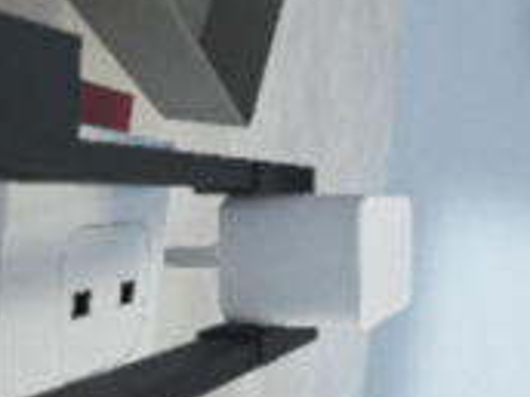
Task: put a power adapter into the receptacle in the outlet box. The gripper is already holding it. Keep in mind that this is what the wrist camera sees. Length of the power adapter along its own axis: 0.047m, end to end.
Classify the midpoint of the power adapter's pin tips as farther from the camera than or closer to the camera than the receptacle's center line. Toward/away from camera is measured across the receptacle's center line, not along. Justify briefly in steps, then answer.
Tip at x=194, y=253, receptacle at x=105, y=298
Gap along the axis ≈ 16.5 mm
Pushed straight in, it lands at x=132, y=241
Its miss has a component of 16.1 px farther from the camera
Scale that way ≈ 1.89 px/mm
Offset = 16.1 / 1.89 = 8.5 mm
So: Farther

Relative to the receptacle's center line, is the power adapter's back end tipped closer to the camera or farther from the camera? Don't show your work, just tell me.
Closer

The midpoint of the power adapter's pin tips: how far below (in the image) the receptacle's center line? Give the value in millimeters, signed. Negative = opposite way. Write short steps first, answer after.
Tip at x=194, y=253, receptacle at x=105, y=298
Gap along the axis ≈ 16.5 mm
Pushed straight in, it lands at x=132, y=241
Its miss has a component of 60.4 px up in the image
Scale that way ≈ 4.26 px/mm
Offset = 60.4 / 4.26 = 14.2 mm
So: -14.2

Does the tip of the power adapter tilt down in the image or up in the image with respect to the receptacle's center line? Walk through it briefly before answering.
Tip at x=194, y=253
30 mm back along its center line: x=314, y=254
If it were straight, that would be at x=318, y=273
The difference has a component of 16.6 px up in the image
At about 4.52 px/mm, that's 16.6 / 4.52 = 3.7 mm
Its back end leans asin(3.7 / 30) = 7° that way, so its tip points down in the image
So: Down
